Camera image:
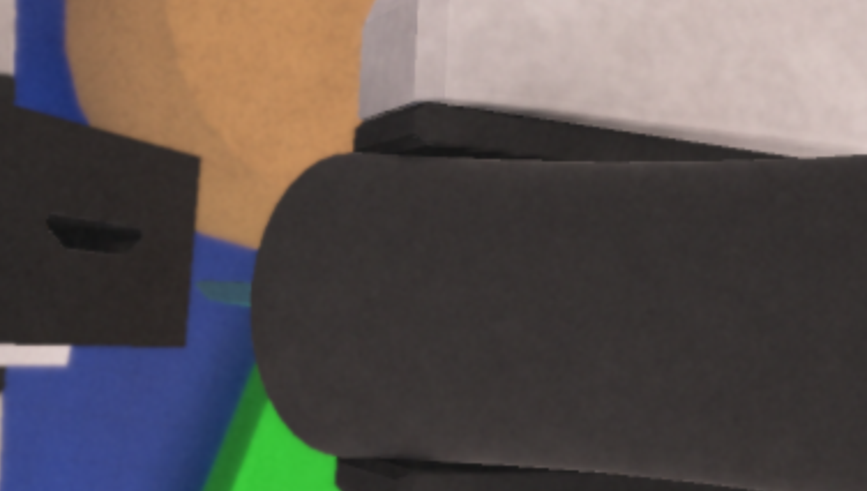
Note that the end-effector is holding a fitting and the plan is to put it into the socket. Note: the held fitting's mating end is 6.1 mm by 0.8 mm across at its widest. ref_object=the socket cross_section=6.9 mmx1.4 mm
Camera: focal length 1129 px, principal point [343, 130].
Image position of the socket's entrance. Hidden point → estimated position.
[97, 236]

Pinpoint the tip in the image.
[233, 296]

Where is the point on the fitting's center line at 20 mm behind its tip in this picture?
[682, 318]

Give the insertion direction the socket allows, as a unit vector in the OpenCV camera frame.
[-0.88, 0.03, 0.47]

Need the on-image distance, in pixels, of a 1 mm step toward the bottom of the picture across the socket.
21.4

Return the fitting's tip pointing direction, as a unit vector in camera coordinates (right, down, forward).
[-0.79, 0.05, 0.61]

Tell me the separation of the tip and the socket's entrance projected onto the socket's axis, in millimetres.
7.8 mm

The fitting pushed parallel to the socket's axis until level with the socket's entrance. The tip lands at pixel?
[94, 289]

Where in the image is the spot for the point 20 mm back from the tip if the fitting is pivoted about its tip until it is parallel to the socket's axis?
[709, 319]

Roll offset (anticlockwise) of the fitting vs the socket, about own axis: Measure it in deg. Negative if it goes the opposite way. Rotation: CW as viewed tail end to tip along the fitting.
-3

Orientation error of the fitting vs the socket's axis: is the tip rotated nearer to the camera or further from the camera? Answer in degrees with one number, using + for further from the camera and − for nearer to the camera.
10

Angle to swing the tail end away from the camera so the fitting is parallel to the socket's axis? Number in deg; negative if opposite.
10

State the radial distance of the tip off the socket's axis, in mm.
2.5 mm
